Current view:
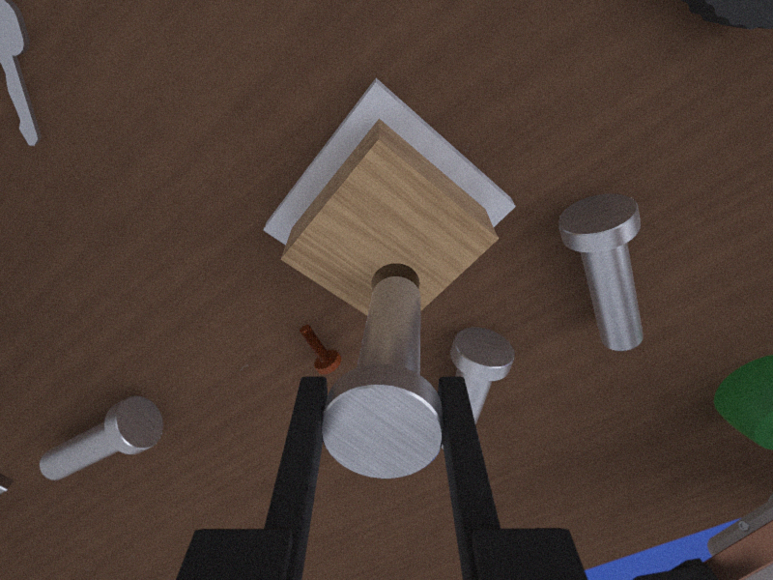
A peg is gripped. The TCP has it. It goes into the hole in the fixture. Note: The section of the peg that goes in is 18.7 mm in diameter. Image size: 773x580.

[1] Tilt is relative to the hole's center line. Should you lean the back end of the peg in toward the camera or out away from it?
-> away
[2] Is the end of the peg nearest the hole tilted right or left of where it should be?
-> right
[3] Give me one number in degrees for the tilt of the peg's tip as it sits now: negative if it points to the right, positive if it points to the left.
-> -4°
